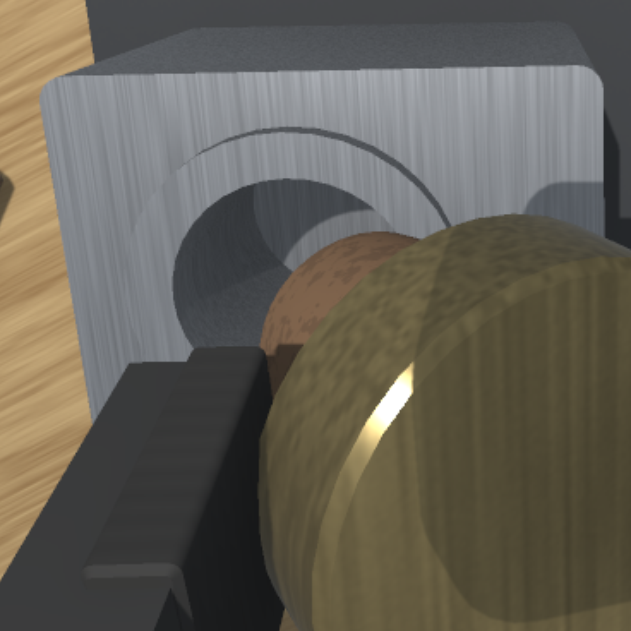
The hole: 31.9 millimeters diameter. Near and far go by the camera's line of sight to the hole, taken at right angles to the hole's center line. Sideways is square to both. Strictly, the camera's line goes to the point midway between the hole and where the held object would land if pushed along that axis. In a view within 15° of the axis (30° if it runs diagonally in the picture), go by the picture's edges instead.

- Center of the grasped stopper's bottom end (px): (365, 333)
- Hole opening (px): (296, 294)
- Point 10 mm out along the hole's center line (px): (278, 326)
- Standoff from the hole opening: 16 mm
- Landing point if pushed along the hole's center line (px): (383, 282)
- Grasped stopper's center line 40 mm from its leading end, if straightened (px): (286, 562)
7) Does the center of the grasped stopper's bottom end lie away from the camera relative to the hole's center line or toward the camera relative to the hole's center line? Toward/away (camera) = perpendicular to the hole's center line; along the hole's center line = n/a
Toward
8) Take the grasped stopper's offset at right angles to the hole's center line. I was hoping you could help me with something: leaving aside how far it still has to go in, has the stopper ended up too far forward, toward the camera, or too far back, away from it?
forward
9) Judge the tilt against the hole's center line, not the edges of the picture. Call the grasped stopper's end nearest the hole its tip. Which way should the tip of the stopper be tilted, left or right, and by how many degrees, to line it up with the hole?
Right, 29 degrees
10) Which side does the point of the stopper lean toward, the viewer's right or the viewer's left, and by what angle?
The viewer's left, 29°
